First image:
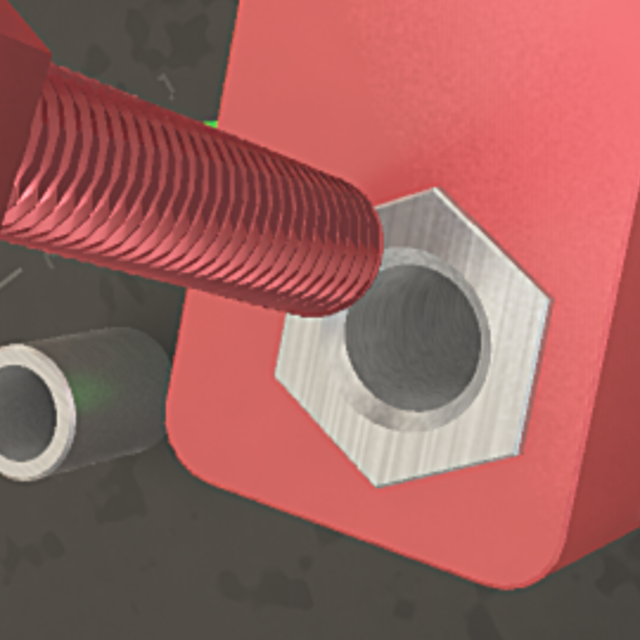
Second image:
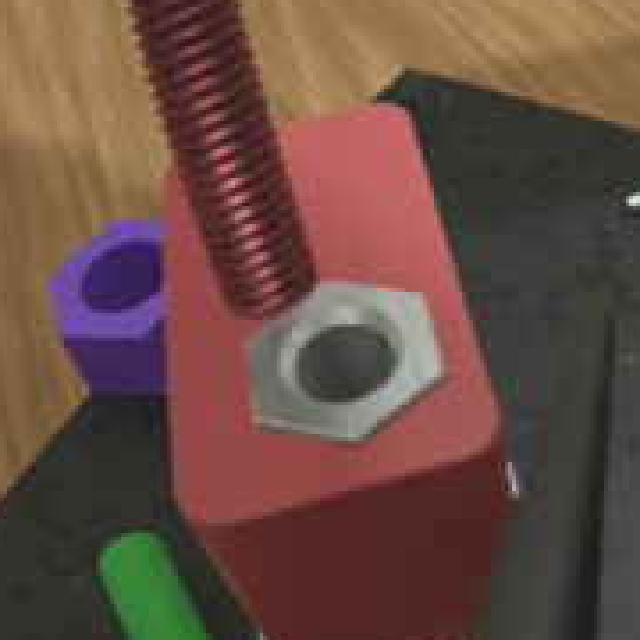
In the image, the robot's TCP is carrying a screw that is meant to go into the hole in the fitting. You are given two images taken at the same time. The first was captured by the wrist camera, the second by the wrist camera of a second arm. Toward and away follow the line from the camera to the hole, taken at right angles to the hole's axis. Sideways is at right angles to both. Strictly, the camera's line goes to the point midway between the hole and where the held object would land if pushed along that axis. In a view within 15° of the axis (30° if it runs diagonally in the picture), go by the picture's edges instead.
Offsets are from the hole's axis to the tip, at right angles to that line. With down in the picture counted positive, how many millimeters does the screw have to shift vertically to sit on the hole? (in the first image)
12 mm

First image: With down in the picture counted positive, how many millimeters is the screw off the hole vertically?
-12 mm

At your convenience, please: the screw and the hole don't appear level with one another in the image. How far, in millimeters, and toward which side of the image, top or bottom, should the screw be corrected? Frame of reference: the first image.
Toward the bottom, 12 mm

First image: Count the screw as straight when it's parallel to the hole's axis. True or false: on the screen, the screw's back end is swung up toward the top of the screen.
True

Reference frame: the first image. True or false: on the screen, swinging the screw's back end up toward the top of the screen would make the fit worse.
True

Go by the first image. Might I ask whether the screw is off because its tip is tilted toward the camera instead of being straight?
No

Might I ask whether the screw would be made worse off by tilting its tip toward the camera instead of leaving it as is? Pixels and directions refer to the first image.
No

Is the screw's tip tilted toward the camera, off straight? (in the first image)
No.

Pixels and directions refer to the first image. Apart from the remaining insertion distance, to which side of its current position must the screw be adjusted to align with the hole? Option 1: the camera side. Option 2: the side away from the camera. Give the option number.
1
